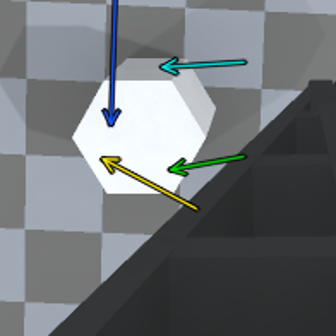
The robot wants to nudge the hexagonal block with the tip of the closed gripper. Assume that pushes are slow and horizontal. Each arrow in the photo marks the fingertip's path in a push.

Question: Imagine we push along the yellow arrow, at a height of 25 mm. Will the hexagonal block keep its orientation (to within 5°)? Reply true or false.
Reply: false
